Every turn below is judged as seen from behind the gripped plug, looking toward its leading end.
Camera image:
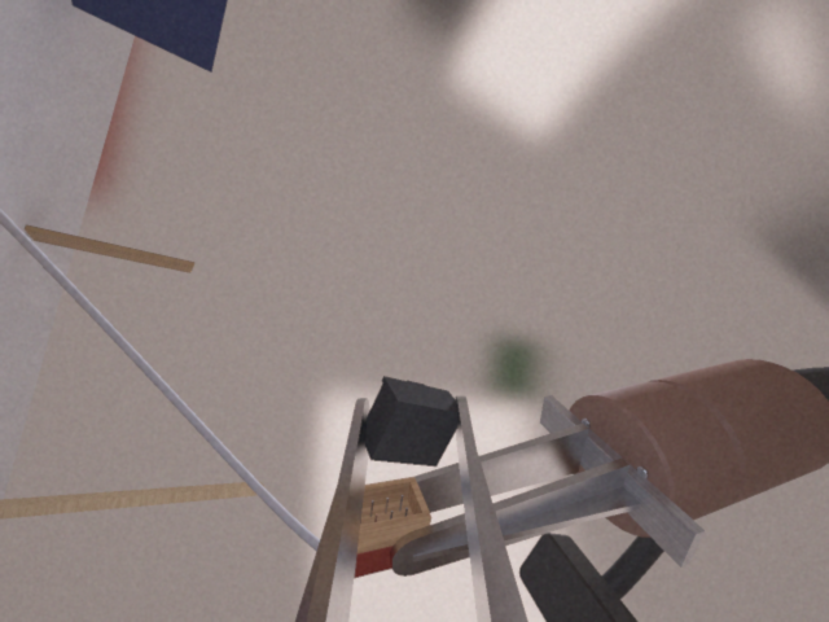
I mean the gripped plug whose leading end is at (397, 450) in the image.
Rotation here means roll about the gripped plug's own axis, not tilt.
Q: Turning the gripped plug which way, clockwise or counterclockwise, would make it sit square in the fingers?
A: Clockwise
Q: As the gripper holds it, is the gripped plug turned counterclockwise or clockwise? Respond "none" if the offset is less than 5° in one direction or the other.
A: Counterclockwise
